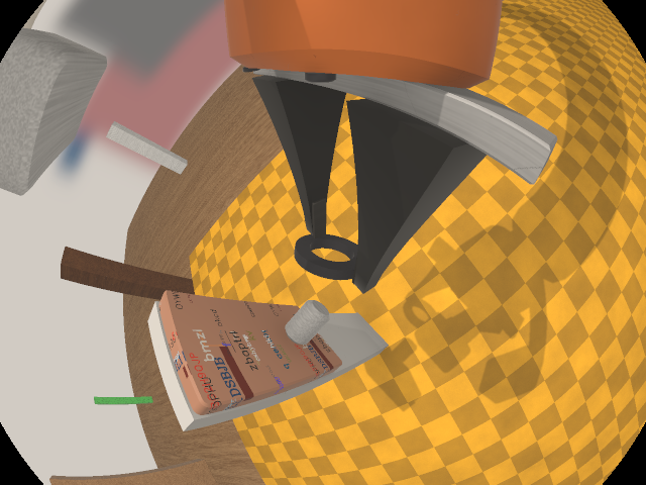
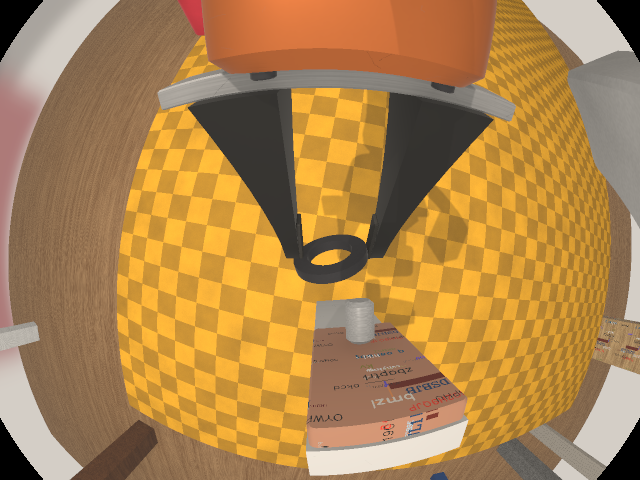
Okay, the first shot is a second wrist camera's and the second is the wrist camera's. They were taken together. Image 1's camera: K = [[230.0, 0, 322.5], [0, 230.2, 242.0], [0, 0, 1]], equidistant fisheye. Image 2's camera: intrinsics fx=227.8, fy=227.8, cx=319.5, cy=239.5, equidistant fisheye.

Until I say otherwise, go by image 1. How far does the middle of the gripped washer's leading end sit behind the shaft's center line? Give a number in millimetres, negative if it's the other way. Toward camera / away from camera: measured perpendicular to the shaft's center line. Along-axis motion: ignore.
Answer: +4
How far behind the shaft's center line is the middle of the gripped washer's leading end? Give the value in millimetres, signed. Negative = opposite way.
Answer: +4
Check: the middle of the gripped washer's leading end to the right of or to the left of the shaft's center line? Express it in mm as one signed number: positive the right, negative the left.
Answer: -11
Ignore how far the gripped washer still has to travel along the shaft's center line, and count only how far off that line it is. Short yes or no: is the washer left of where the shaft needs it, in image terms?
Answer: Yes
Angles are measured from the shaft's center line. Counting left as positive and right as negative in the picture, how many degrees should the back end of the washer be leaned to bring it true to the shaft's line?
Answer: -21.8°
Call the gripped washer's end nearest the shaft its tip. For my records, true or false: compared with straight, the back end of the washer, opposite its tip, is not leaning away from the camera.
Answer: True
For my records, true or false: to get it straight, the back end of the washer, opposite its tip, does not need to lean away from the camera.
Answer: False
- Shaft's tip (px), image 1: (320, 307)
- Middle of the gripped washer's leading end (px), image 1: (330, 259)
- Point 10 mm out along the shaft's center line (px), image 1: (334, 291)
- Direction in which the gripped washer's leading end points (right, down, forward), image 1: [-0.18, 0.89, 0.42]
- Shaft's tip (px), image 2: (359, 300)
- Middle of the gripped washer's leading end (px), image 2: (331, 261)
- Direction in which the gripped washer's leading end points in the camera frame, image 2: [0.22, 0.87, 0.44]
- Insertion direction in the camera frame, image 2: [0.06, 1.00, -0.05]
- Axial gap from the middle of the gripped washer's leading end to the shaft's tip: 19 mm
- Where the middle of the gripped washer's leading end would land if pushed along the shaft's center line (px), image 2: (334, 302)
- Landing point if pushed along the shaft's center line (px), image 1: (304, 289)
